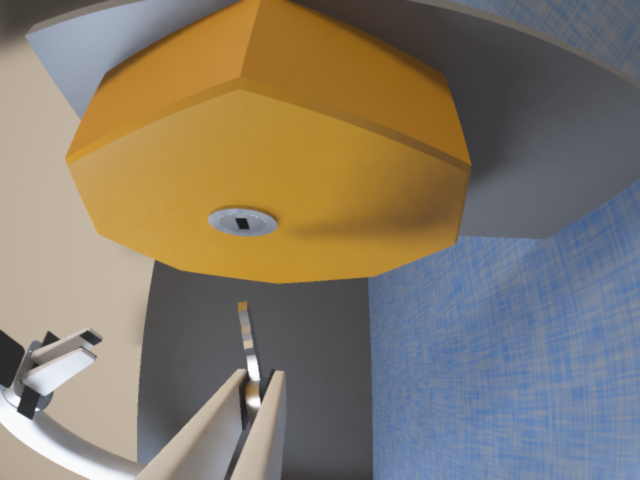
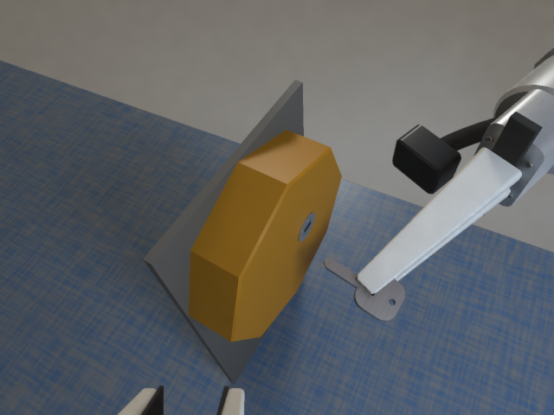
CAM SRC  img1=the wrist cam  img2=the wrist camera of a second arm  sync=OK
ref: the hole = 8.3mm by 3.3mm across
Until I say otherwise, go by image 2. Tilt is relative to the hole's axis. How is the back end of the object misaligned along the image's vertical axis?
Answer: Tilted down
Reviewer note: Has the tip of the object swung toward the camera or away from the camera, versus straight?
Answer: The tip has swung 10° toward the camera.
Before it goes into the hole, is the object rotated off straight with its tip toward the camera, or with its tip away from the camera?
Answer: It's rotated with its tip toward the camera.
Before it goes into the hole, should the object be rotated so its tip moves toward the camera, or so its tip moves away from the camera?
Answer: It should be rotated so its tip moves away from the camera.
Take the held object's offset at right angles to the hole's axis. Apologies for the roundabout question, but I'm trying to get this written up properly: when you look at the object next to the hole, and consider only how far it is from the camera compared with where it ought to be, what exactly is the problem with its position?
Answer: It's too close to the camera
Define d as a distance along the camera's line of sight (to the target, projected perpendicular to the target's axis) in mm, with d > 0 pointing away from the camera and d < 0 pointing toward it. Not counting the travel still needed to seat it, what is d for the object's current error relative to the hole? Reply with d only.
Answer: -7.1
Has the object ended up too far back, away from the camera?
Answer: No
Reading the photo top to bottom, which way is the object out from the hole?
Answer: Toward the bottom
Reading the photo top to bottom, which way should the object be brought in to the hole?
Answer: Toward the top
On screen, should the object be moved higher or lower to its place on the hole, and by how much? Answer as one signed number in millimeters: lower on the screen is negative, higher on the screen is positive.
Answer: +13.0 mm
